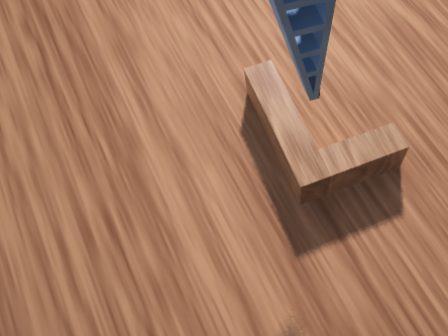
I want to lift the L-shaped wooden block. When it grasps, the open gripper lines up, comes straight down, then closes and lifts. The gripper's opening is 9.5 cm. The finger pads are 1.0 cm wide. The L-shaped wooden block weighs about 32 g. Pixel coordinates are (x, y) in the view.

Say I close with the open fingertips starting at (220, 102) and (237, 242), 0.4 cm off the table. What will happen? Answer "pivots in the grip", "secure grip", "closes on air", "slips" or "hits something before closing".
closes on air
